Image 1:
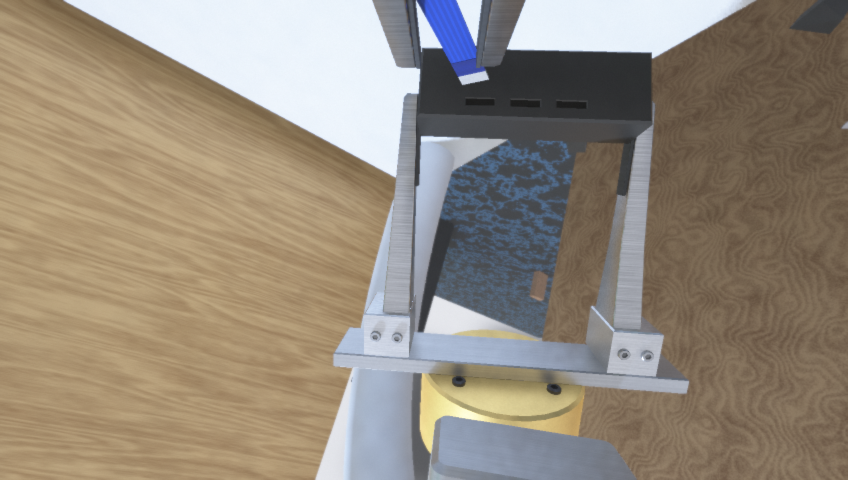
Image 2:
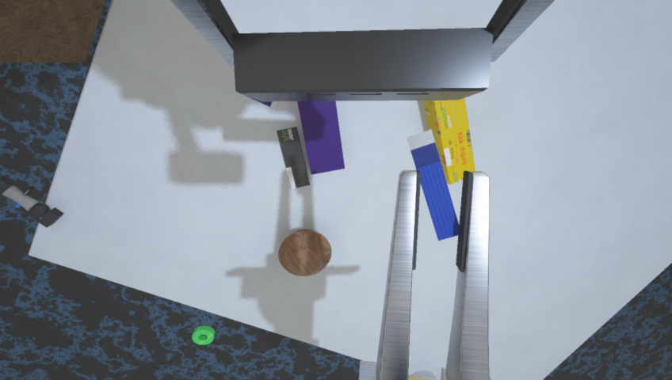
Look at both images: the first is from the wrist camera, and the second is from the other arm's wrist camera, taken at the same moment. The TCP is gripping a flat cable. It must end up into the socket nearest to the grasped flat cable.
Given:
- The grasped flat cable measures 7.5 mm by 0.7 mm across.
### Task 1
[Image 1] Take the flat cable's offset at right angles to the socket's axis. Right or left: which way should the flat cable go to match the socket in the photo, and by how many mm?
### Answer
Right, 2.3 mm
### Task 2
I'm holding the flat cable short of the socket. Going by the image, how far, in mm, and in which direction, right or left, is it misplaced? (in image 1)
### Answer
2.3 mm, left
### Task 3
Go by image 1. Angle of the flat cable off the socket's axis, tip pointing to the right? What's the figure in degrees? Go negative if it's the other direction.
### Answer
20
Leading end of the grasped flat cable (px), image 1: (475, 80)
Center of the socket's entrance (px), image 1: (480, 101)
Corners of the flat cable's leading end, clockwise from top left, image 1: (462, 82), (488, 77), (488, 79), (462, 84)
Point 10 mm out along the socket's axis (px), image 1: (483, 84)
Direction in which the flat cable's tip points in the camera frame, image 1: [0.39, 0.16, 0.91]
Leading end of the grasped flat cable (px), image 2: (418, 133)
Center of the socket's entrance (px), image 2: (412, 93)
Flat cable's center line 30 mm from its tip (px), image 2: (445, 223)
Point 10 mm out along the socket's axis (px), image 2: (411, 128)
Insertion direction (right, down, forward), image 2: [0.00, -0.98, -0.18]
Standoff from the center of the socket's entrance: 11.5 mm
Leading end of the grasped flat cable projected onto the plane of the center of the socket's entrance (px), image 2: (420, 93)
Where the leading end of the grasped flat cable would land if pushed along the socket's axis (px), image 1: (472, 101)
